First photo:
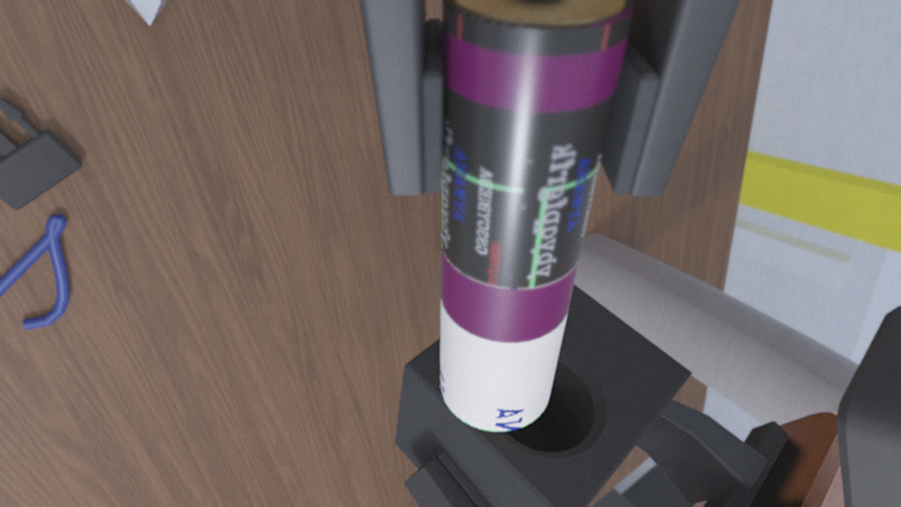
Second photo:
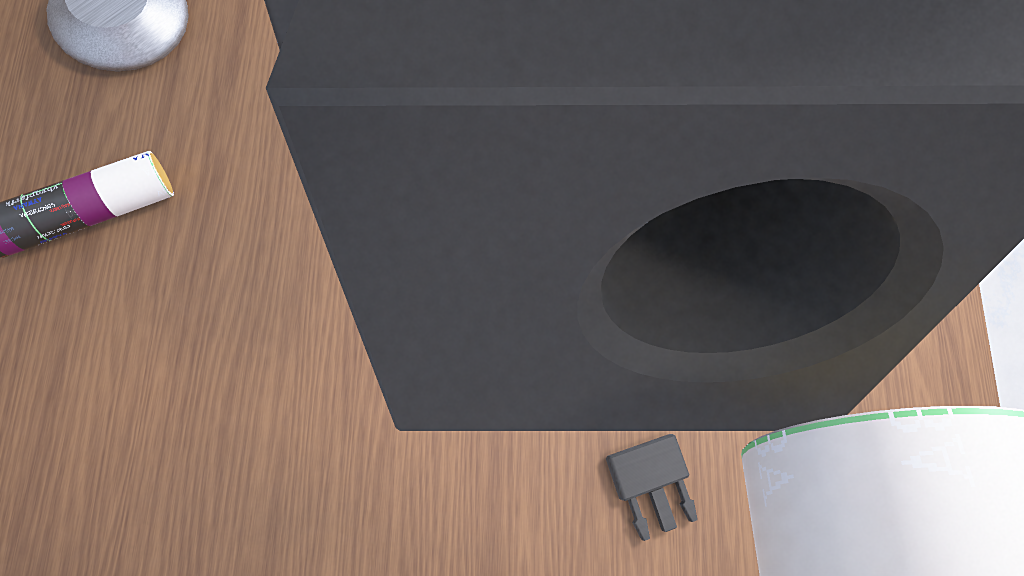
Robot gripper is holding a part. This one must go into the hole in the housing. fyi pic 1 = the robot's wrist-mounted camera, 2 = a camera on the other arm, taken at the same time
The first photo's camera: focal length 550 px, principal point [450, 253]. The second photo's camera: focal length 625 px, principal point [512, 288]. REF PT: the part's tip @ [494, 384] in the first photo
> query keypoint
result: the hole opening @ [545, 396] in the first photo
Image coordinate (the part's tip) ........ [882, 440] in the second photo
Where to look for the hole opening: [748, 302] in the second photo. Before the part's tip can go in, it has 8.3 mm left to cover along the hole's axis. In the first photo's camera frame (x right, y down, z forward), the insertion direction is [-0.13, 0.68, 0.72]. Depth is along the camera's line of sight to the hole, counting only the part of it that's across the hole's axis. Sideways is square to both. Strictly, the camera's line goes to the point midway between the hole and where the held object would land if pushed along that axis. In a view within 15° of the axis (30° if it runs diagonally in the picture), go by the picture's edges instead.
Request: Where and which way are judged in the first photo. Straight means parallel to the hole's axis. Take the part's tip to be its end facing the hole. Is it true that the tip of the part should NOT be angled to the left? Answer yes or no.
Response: no

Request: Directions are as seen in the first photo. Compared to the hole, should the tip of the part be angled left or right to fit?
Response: Left.

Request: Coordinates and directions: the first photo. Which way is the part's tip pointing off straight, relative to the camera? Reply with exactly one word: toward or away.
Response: toward

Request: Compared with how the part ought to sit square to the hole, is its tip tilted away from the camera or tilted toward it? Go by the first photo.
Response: Toward it

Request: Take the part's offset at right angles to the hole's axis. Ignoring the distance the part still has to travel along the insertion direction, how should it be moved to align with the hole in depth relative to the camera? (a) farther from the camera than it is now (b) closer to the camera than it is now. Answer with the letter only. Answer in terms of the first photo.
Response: a

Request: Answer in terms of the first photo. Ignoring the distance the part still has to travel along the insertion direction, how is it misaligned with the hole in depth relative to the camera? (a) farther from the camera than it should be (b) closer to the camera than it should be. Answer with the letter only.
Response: b
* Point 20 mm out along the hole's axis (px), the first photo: [572, 342]
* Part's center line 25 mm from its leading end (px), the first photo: [505, 290]
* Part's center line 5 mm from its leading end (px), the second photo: [899, 508]
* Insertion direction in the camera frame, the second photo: [0.00, -0.81, 0.59]
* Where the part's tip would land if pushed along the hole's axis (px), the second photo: [848, 348]
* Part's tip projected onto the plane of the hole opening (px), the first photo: [487, 405]
